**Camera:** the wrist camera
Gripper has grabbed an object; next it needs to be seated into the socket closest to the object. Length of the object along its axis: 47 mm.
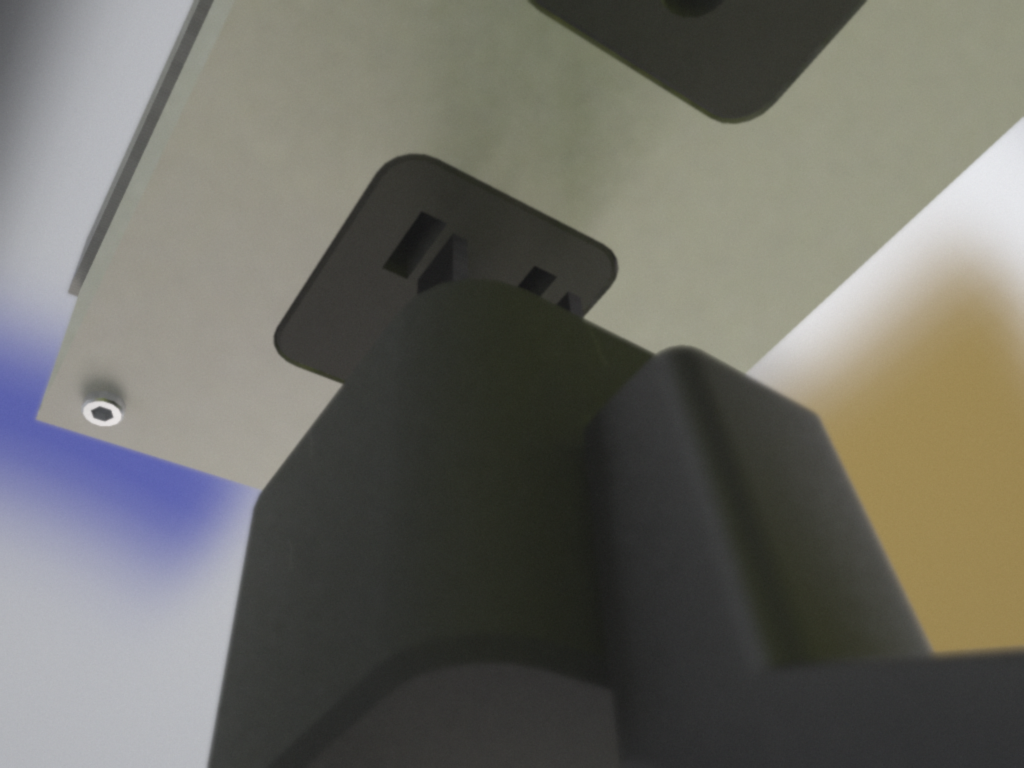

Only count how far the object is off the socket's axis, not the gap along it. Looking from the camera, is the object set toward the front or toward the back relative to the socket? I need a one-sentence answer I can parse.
It is set toward the front.
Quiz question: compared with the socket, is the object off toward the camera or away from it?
Toward it
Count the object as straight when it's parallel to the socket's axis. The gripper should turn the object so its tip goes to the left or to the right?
So the tip goes to the left.
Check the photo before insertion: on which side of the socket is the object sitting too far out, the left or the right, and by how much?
The right, 2.6 mm
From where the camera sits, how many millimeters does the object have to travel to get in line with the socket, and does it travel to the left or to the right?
2.6 mm, to the left
